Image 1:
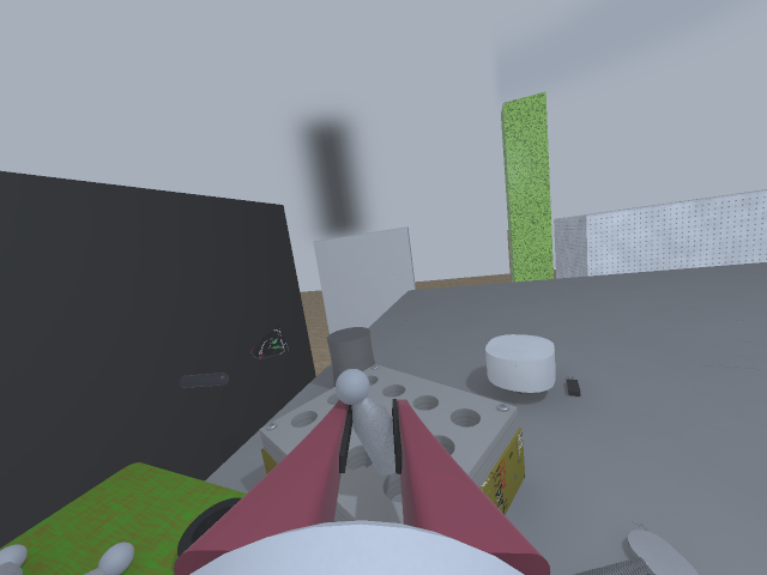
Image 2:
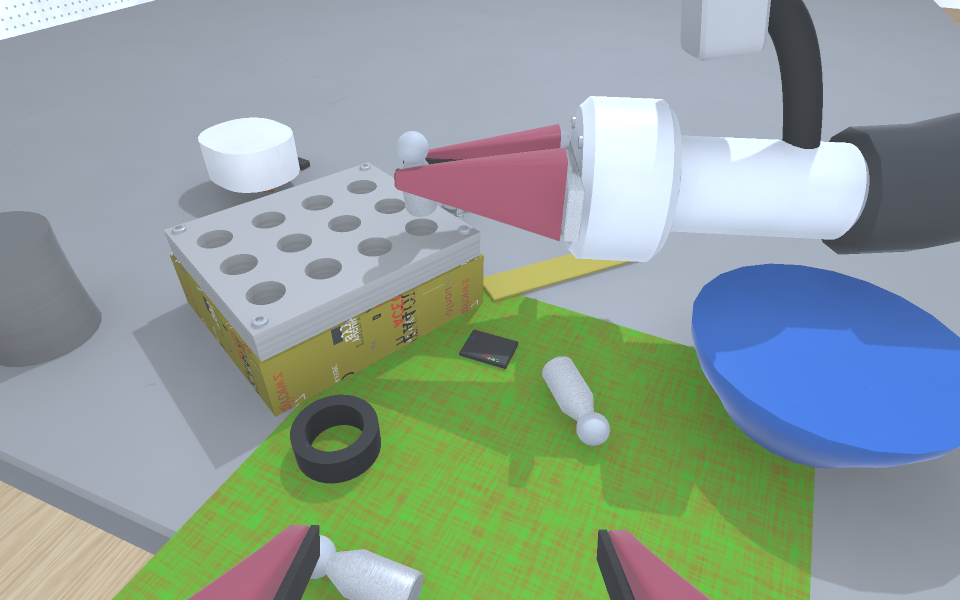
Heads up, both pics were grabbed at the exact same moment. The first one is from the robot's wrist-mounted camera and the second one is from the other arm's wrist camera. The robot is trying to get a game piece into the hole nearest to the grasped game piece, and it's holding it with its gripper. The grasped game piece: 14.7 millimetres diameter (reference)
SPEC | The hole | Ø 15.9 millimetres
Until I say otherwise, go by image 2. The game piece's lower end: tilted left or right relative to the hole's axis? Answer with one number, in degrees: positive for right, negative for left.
4
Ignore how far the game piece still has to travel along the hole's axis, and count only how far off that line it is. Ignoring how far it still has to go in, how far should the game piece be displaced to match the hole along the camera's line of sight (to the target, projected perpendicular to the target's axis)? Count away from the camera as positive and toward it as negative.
+2.2 mm
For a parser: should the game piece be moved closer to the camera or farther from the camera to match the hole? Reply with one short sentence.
It should be moved farther from the camera.
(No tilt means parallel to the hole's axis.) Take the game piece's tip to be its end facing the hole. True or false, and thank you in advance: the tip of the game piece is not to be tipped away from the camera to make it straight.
True
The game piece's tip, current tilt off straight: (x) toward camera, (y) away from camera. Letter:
y
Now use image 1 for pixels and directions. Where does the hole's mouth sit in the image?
(402, 484)
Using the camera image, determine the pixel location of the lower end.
(393, 459)
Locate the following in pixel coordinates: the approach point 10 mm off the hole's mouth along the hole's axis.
(398, 463)
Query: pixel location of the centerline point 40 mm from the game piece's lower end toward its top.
(347, 376)
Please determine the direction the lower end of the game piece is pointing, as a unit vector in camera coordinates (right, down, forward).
[0.45, 0.88, 0.14]
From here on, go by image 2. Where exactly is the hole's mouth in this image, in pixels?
(421, 227)
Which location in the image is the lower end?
(421, 205)
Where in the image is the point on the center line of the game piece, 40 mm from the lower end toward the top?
(411, 139)
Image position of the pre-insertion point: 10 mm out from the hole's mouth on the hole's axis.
(420, 208)
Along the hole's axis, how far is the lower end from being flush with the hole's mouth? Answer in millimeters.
12.9 mm
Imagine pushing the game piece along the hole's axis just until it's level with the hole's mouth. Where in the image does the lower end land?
(422, 229)
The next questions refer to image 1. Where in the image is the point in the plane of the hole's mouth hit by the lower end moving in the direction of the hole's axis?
(397, 487)
